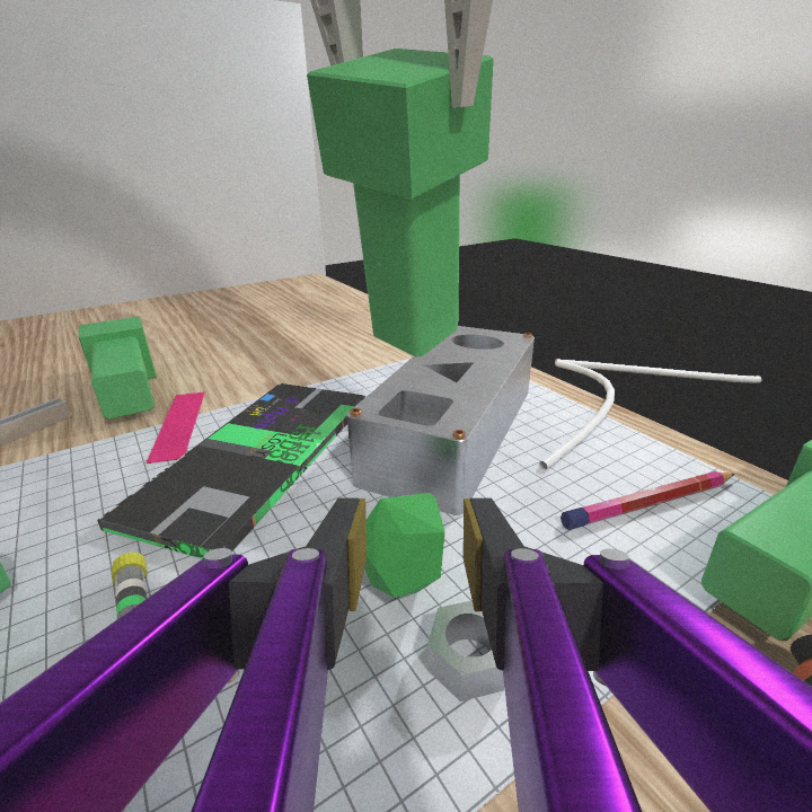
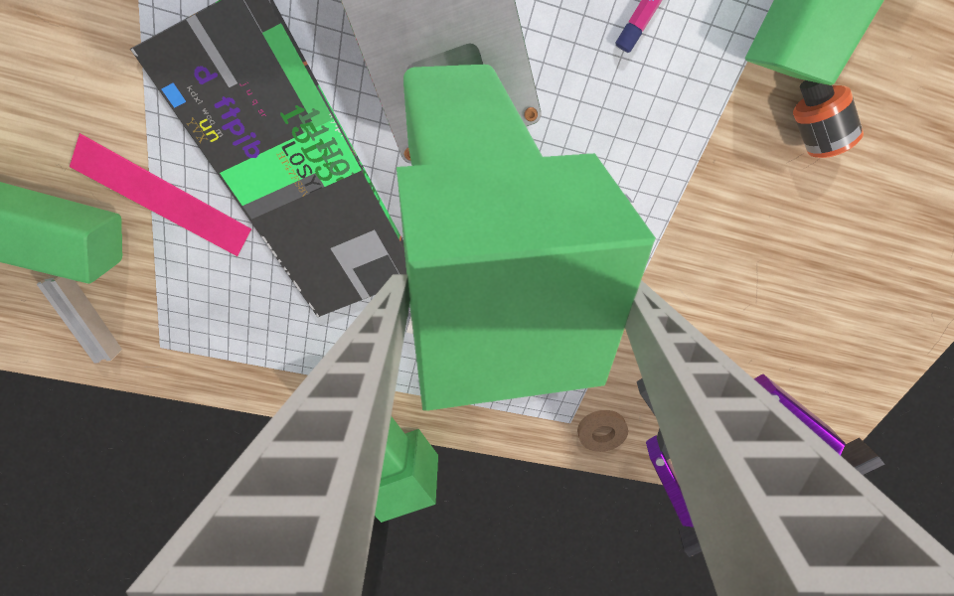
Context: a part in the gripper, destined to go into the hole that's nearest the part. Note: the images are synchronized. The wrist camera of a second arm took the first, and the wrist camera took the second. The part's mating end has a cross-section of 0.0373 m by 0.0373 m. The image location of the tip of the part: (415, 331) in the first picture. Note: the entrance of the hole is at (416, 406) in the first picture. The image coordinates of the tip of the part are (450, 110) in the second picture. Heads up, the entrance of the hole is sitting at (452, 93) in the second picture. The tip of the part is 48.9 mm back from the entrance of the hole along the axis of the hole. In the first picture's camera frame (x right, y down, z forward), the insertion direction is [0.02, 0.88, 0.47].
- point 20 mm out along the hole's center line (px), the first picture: (416, 377)
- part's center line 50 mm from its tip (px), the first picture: (410, 250)
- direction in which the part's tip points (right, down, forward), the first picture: [0.06, 0.72, 0.70]
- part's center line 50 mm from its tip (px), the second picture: (470, 171)
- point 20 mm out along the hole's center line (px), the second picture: (451, 99)
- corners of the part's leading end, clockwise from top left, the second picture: (405, 69), (492, 65), (489, 146), (411, 152)
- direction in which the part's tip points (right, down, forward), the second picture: [-0.18, -0.69, 0.70]
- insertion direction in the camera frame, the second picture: [-0.02, -0.50, 0.86]
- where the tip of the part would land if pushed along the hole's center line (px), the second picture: (452, 93)
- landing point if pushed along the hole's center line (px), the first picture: (416, 407)
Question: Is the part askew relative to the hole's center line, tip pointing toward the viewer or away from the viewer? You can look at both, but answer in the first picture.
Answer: away
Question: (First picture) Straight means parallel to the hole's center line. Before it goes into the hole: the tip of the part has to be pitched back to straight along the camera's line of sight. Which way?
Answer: Toward the lens
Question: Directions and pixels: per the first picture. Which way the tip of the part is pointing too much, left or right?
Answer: It points too much to the right.
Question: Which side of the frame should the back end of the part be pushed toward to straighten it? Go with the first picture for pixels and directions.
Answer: Right
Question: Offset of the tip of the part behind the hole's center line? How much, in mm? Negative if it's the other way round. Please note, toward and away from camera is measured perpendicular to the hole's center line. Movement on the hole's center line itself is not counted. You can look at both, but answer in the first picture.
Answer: -0.2
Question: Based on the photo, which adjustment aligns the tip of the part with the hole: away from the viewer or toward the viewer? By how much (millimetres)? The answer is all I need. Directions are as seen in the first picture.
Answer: away, 0.2 mm
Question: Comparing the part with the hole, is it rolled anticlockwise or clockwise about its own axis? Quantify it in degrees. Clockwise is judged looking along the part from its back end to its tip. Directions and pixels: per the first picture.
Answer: clockwise, 17°
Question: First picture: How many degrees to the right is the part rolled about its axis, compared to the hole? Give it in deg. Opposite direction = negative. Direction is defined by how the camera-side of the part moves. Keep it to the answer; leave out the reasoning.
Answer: -17
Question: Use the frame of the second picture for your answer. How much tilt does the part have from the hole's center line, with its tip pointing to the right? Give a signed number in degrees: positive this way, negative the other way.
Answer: -9
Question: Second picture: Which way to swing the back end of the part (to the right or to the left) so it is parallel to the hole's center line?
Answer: left
